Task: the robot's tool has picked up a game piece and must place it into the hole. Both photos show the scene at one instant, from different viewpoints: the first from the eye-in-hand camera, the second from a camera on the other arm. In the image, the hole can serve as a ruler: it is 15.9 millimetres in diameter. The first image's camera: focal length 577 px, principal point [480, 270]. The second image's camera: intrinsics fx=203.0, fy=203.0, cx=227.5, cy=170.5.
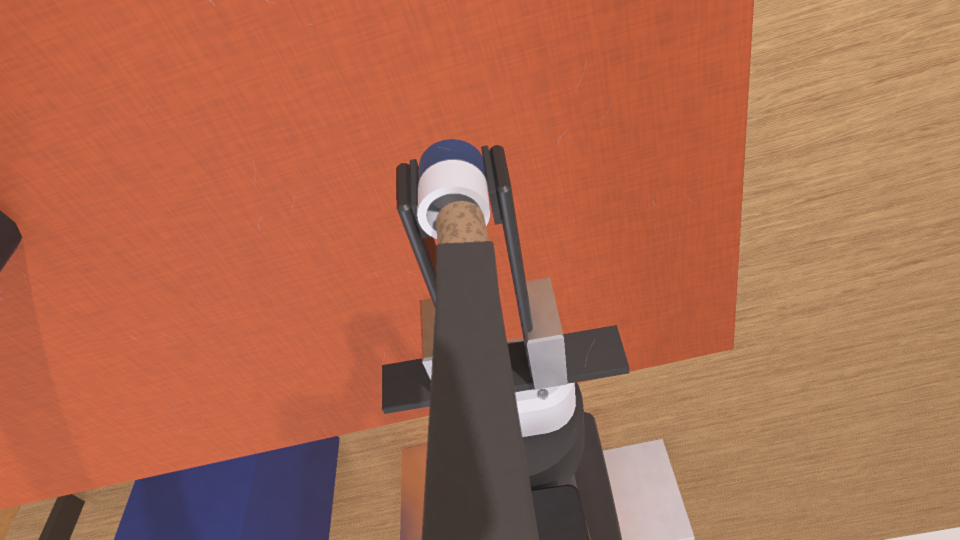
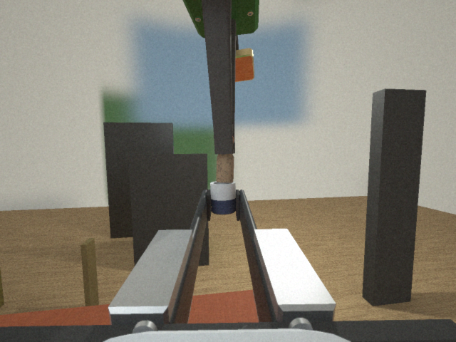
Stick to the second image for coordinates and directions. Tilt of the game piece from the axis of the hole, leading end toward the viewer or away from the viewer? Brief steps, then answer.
If it were straight, the game piece would be seen about 82° from end-on
It's seen about 85° from end-on
Its back end leans 85 - 82 = 3° away from the viewer, so its leading end points toward the viewer
Answer: toward
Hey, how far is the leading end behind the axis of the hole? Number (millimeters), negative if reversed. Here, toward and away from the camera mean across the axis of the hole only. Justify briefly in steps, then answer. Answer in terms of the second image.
The second image: leading end at [224, 182], hole at [222, 182]
The first image: leading end at [460, 220], hole at [453, 215]
Let g be the gap along the axis, d the offset away from the second image's camera, and s the offset to the right in the second image
s ≈ 1.5 mm
In the second image it looks 0.4 mm out along the axis: 0.99 g + 0.15 d = 0.4
In the first image it looks 1.5 mm out along the axis: 0.64 g - 0.76 d - 0.13 s = 1.5
Solving: g = 0.7 mm, d = -1.7 mm
Answer: -1.7
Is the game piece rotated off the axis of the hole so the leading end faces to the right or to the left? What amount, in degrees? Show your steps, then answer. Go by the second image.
Leading end at [224, 182]
20 mm back along its center line: [225, 157]
If it were straight, that would be at [224, 157]
The difference has a component of 1.5 px to the right
At about 1.24 px/mm, that's 1.5 / 1.24 = 1.2 mm
Its back end leans asin(1.2 / 20) = 3° that way, so its leading end points to the left
Answer: left, 3°
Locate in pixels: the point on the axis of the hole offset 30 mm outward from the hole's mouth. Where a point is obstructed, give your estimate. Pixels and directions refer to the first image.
[457, 292]
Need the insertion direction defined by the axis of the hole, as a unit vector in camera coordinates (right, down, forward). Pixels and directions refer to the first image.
[-0.06, -0.71, 0.70]
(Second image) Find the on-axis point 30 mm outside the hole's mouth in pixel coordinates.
[221, 145]
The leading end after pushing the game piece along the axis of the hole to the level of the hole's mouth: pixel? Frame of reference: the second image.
[224, 182]
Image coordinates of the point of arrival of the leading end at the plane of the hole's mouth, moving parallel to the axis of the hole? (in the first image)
[460, 218]
